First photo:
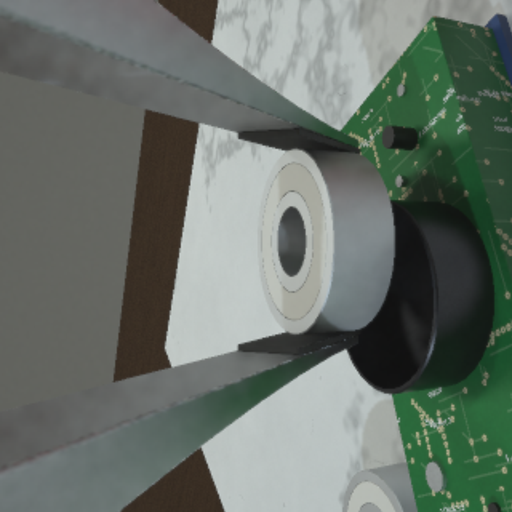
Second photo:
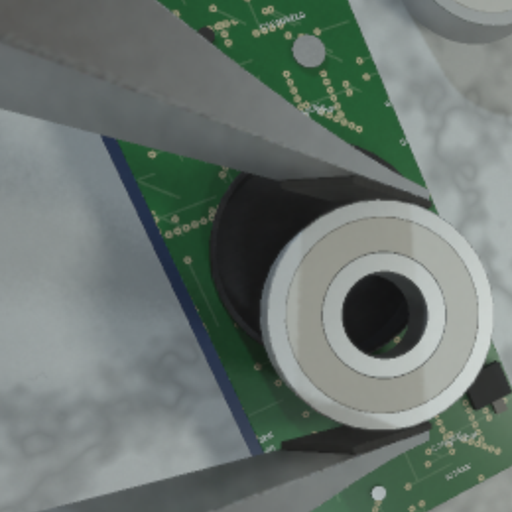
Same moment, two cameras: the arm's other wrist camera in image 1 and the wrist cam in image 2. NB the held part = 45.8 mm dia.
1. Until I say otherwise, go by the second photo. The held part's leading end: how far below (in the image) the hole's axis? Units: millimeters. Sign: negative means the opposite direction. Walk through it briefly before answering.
Leading end at x=369, y=315, hole at x=326, y=251
Gap along the axis ≈ 4.9 mm
Pushed straight in, it lands at x=365, y=315
Its miss has a component of 63.2 px down in the image
Scale that way ≈ 4.57 px/mm
Offset = 63.2 / 4.57 = 13.8 mm
Answer: +13.8
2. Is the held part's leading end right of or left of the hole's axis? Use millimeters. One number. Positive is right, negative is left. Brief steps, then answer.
Leading end at x=369, y=315, hole at x=326, y=251
Gap along the axis ≈ 4.9 mm
Pushed straight in, it lands at x=365, y=315
Its miss has a component of 38.5 px right
Scale that way ≈ 4.56 px/mm
Offset = 38.5 / 4.56 = 8.4 mm
Answer: +8.4
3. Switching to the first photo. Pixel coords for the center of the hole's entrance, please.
x=380, y=296
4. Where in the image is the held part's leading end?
x=347, y=241
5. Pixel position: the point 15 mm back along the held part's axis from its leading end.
x=293, y=241
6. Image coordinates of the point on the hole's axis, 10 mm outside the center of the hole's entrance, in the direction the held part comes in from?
x=345, y=298
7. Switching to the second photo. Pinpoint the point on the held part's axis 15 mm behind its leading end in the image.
x=384, y=315
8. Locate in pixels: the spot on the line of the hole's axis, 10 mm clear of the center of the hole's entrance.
x=334, y=247
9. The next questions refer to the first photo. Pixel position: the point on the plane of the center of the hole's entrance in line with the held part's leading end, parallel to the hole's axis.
x=363, y=241
